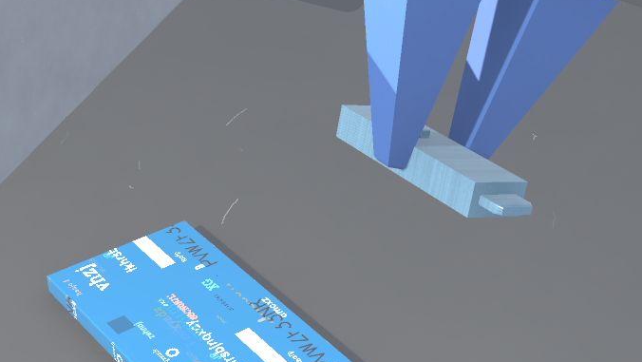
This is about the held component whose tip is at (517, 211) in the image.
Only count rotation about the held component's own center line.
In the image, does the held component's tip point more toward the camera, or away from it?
Toward
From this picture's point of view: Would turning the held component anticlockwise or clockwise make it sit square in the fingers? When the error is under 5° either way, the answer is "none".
Clockwise
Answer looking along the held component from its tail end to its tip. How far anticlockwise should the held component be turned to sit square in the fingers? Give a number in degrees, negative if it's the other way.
8
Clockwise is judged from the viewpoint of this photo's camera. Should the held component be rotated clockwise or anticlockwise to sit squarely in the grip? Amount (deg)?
Clockwise, 8°
